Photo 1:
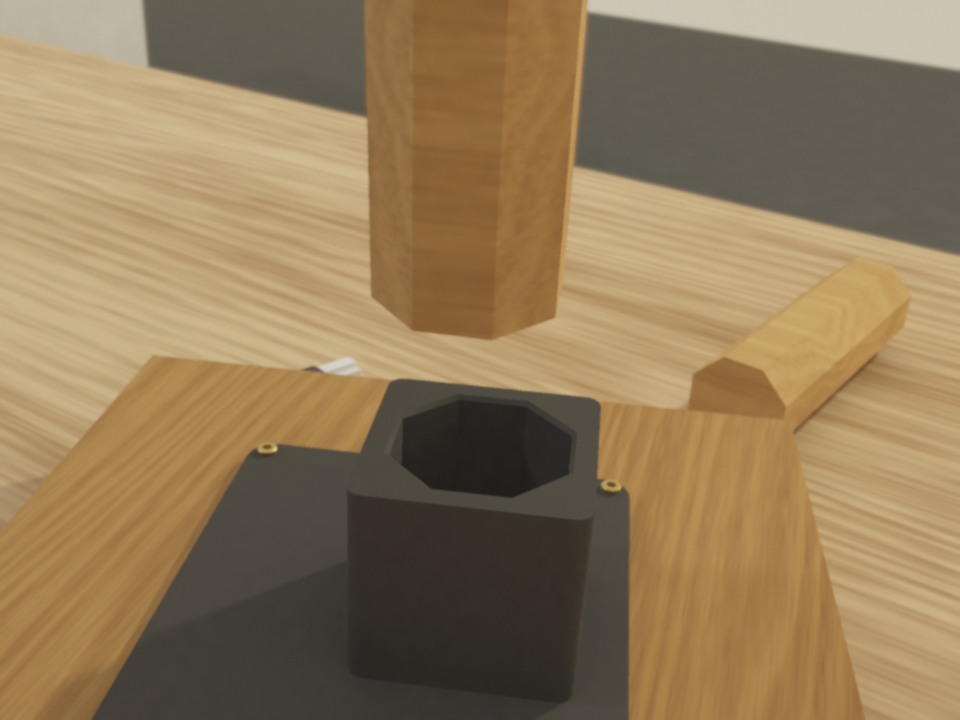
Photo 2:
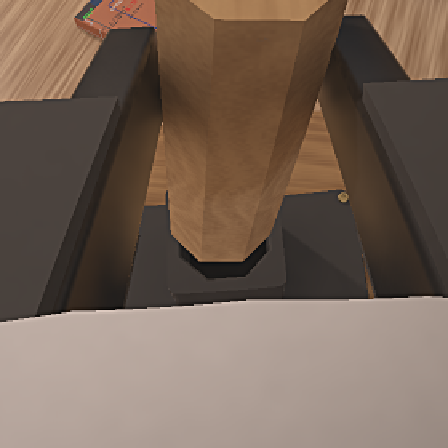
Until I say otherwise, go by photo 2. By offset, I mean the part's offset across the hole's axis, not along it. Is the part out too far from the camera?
No

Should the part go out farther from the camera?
Yes

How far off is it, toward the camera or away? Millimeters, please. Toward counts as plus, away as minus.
+5 mm

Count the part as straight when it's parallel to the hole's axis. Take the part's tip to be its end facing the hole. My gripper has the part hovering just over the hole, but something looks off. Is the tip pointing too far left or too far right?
Too far left.

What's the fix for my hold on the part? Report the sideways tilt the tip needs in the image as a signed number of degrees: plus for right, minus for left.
6°

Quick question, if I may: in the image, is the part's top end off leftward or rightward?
It is off 6° rightward.
